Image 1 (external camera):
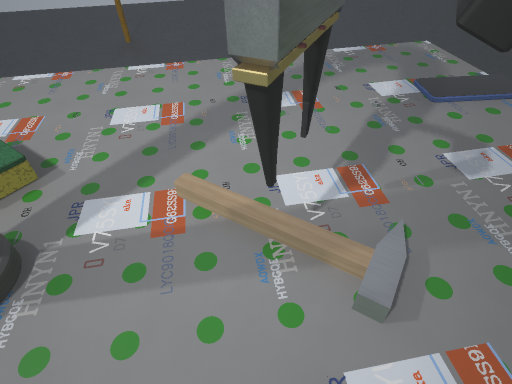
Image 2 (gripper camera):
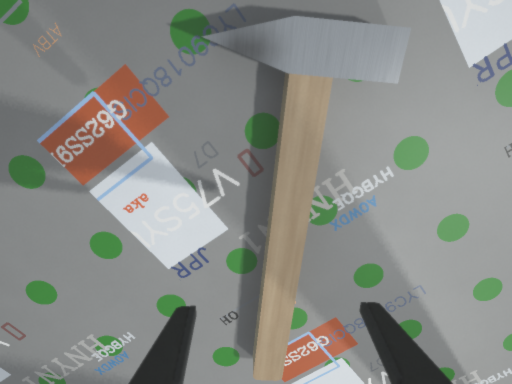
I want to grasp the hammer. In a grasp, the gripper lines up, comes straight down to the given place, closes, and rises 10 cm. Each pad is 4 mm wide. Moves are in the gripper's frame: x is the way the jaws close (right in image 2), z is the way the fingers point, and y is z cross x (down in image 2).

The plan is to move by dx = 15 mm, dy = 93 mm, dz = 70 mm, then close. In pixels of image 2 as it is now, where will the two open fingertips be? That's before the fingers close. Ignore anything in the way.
[244, 343] and [332, 341]

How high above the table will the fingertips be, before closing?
5 mm

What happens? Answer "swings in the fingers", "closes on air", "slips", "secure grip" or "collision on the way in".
swings in the fingers
